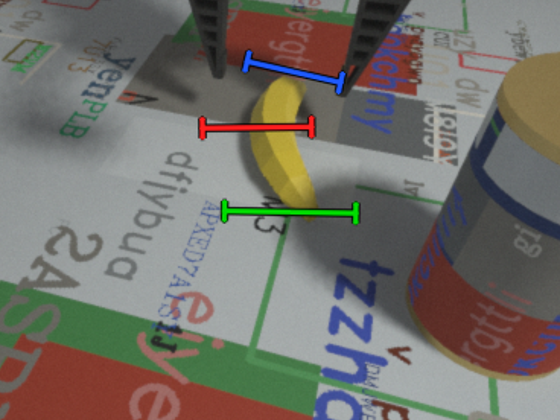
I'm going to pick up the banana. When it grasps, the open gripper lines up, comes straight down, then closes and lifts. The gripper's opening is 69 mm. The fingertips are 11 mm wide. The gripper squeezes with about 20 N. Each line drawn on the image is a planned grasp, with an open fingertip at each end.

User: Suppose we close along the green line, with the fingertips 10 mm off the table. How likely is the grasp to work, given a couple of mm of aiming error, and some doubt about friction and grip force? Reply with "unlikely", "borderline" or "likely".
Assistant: unlikely
